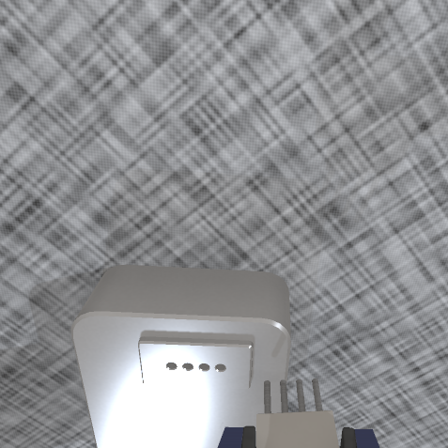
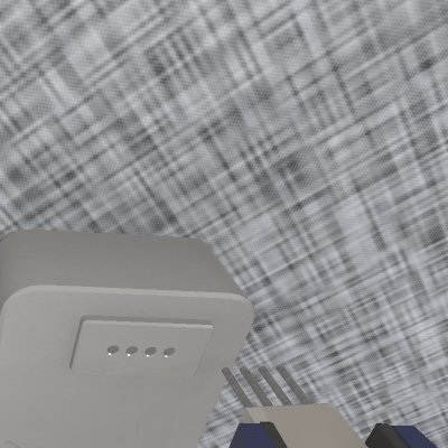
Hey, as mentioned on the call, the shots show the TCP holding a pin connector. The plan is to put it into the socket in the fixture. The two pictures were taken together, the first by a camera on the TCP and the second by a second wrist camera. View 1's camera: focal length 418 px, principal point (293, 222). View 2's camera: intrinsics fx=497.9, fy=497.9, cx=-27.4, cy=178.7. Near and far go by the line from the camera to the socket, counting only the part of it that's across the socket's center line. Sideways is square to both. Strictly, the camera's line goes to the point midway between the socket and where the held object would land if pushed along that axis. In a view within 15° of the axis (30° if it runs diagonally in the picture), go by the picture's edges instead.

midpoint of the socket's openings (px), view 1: (196, 367)
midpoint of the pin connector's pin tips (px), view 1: (291, 381)
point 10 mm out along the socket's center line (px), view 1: (187, 406)
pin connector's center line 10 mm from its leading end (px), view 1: (294, 422)
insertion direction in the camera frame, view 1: [-0.03, -0.47, 0.88]
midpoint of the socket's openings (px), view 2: (141, 351)
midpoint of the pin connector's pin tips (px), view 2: (252, 368)
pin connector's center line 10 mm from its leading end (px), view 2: (286, 417)
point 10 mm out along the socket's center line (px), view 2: (161, 399)
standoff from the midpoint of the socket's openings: 1.5 mm
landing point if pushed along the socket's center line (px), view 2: (248, 362)
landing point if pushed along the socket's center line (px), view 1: (290, 376)
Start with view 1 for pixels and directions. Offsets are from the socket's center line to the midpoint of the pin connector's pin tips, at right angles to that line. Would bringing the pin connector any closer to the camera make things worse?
No
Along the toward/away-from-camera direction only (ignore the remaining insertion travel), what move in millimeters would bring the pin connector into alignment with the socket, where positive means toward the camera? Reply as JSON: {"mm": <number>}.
{"mm": 0.9}
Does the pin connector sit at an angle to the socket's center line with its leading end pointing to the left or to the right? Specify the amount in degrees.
3 degrees left
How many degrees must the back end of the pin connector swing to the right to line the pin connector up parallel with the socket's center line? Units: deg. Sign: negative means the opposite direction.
-3
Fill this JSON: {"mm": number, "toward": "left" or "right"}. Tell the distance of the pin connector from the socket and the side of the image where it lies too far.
{"mm": 20.8, "toward": "right"}
